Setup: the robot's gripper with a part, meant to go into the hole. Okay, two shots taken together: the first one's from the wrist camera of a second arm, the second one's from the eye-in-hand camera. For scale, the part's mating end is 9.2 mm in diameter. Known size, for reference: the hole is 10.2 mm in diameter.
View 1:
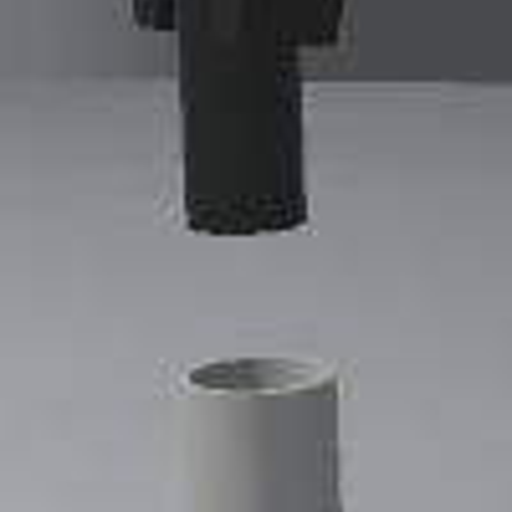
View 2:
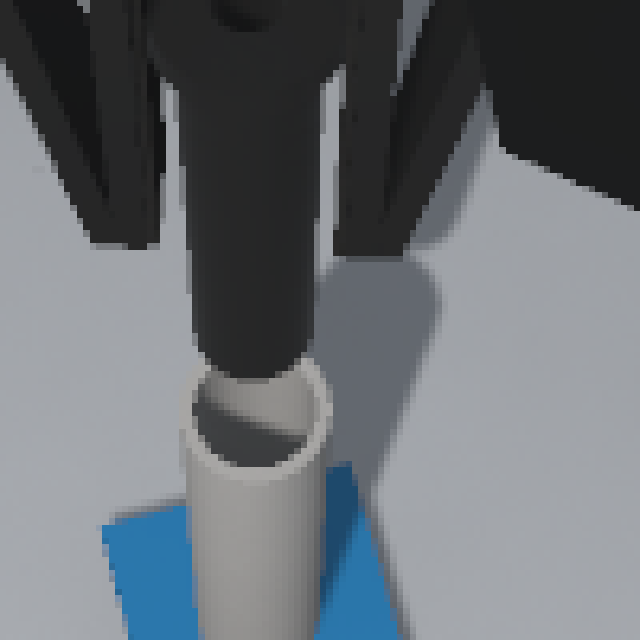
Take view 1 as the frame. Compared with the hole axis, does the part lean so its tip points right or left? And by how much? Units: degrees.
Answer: 0°
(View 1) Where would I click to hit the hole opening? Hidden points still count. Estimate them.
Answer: [254, 374]
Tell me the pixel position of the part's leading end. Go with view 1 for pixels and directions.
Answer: [246, 223]
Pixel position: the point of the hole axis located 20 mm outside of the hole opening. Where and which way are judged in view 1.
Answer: [242, 118]
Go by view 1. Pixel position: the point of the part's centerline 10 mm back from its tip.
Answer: [241, 93]
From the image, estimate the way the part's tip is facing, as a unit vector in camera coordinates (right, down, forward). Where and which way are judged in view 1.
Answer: [0.03, 0.97, 0.24]
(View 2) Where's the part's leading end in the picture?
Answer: [253, 324]
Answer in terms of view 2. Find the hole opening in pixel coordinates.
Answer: [255, 409]
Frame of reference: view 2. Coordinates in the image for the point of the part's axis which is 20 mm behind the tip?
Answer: [250, 136]
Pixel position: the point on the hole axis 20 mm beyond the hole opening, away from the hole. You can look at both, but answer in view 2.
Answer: [252, 254]
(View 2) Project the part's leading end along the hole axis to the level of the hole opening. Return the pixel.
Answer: [255, 410]
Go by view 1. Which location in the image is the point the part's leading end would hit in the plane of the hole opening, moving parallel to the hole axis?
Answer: [254, 374]
